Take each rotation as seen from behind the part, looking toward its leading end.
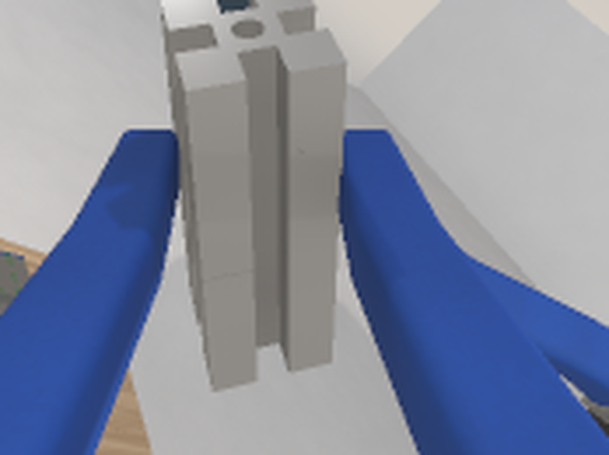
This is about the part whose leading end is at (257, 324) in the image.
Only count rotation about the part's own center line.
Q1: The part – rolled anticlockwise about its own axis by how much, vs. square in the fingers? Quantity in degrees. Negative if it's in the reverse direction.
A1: +14
